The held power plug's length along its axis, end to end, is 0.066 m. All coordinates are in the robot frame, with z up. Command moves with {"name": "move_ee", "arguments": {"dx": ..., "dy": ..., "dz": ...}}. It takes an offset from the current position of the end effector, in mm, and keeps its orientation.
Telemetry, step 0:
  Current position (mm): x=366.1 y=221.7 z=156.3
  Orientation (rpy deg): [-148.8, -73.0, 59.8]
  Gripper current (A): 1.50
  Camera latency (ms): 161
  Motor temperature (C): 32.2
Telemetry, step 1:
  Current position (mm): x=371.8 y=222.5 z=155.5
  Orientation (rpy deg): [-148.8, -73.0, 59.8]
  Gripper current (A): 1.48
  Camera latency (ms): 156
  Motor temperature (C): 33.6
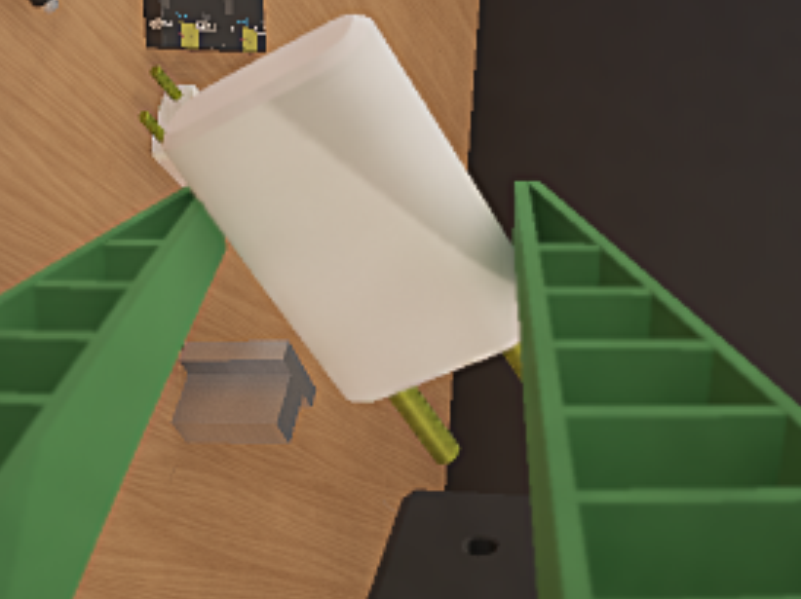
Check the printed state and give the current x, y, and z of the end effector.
x=371.8 y=222.5 z=155.5
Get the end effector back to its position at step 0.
{"name": "move_ee", "arguments": {"dx": -5.7, "dy": -0.8, "dz": 0.8}}
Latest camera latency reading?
156 ms
